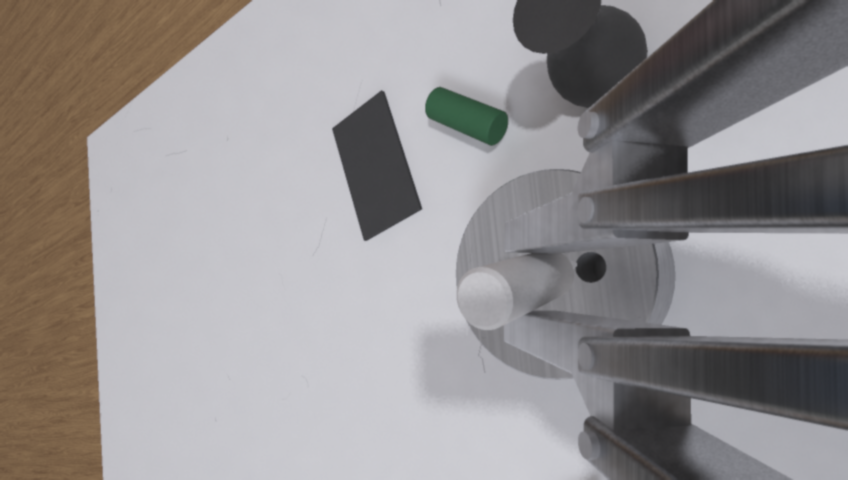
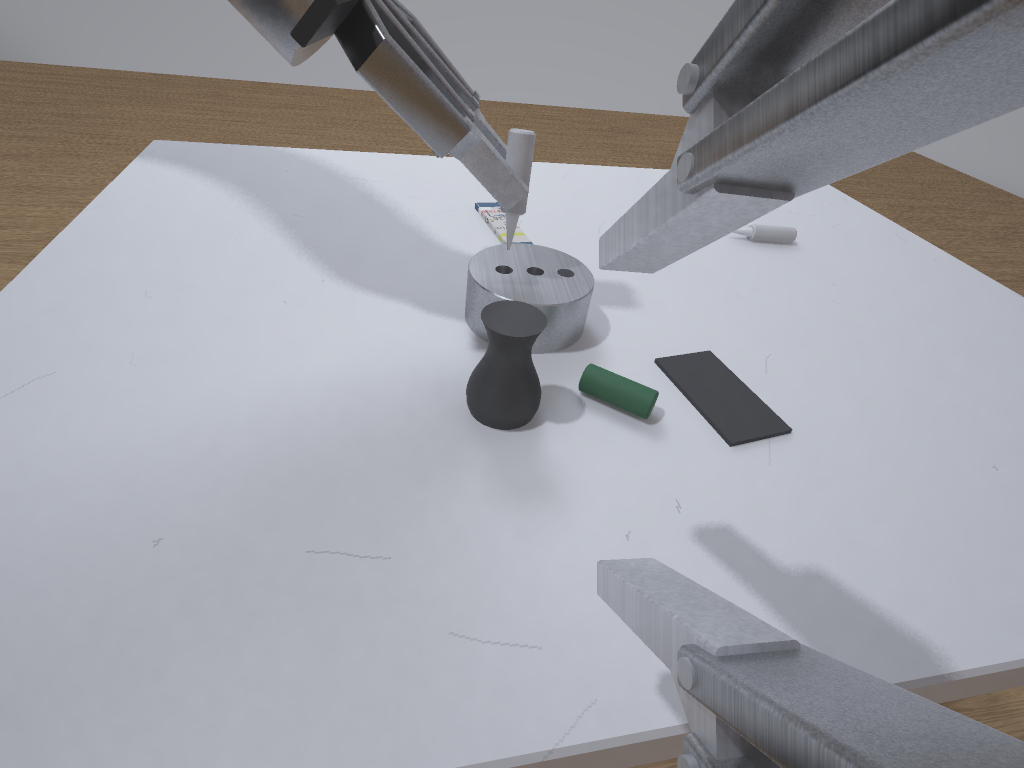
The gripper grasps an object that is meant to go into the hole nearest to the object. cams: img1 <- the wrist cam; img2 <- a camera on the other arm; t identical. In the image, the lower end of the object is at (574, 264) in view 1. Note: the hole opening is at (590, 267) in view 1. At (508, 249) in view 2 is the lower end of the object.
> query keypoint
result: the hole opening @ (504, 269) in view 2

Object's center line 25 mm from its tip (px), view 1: (544, 275)
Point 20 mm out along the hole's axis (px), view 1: (570, 265)
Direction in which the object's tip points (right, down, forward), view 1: [0.57, -0.11, 0.81]
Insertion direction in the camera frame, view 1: [0.57, 0.05, 0.82]
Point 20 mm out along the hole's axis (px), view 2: (507, 237)
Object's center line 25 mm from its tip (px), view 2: (513, 204)
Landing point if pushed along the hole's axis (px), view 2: (505, 270)
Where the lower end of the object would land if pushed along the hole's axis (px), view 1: (587, 265)
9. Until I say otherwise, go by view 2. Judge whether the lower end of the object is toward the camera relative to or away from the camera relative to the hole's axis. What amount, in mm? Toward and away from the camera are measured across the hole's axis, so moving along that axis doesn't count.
0.5 mm toward
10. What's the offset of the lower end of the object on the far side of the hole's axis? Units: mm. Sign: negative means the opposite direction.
-0.5
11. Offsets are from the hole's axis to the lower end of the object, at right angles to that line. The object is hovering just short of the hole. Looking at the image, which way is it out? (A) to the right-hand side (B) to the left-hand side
A
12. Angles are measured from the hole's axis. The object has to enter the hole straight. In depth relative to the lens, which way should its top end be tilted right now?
Toward the lens
